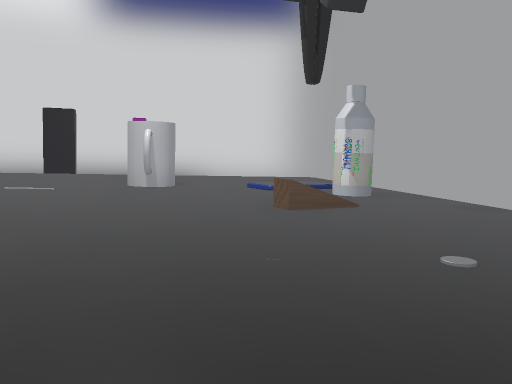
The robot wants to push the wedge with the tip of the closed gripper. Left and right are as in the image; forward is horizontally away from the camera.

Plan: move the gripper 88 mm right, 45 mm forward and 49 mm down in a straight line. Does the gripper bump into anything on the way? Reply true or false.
true
